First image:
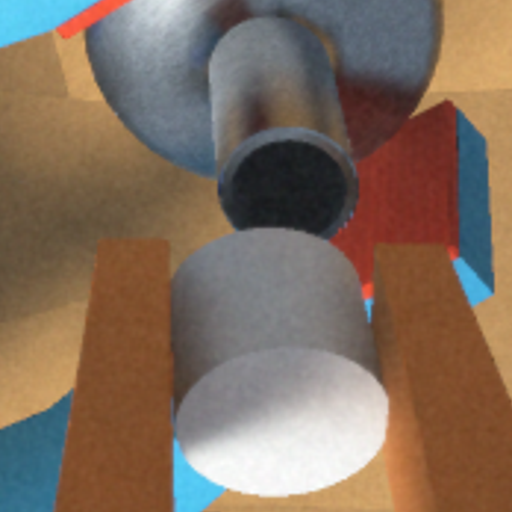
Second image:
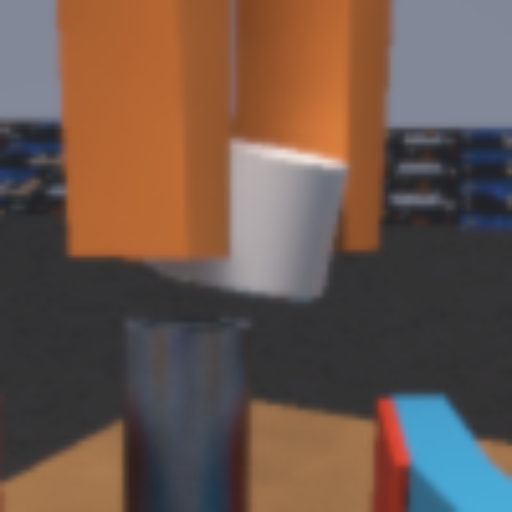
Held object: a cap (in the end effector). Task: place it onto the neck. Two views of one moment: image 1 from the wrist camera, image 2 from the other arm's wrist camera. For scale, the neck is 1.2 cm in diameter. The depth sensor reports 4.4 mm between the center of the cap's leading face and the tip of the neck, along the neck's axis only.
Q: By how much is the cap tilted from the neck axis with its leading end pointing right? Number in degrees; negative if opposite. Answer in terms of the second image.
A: -10

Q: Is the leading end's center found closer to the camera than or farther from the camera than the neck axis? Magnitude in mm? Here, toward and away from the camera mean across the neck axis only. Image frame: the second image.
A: Closer, 6.3 mm

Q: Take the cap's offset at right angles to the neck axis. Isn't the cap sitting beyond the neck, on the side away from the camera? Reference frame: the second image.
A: No

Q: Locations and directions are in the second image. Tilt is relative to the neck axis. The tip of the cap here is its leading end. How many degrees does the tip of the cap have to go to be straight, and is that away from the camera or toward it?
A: 4°, toward the camera
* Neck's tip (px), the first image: [288, 191]
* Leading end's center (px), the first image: [262, 298]
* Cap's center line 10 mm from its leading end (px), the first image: [279, 405]
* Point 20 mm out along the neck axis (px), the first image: [315, 360]
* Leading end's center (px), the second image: [231, 278]
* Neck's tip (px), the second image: [187, 321]
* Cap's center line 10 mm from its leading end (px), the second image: [253, 166]
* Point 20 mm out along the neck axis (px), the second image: [187, 102]
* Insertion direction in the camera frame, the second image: [0.00, 0.99, 0.16]
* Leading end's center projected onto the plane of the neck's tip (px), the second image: [231, 327]
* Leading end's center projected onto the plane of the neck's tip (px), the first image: [258, 263]

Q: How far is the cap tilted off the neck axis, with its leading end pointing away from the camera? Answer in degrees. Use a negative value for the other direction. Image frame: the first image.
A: -11

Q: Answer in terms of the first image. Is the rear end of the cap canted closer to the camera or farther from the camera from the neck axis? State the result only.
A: Farther
